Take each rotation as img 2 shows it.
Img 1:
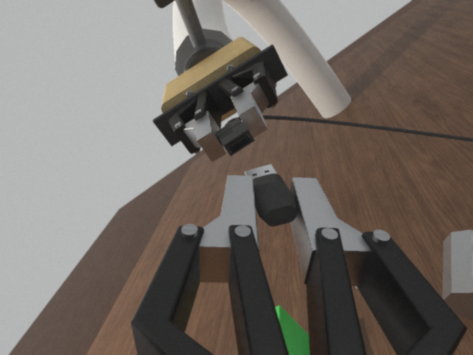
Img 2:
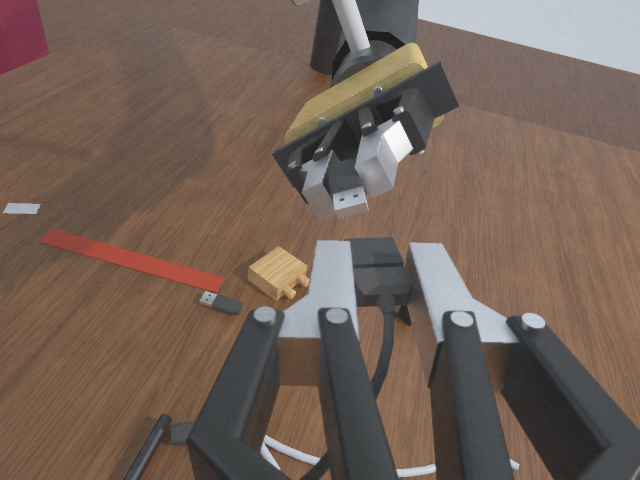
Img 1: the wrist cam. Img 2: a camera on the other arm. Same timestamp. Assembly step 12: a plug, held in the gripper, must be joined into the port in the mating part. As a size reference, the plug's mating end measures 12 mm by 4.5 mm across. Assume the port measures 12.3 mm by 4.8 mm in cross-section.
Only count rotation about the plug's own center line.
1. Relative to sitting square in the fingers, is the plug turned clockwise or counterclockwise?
Clockwise
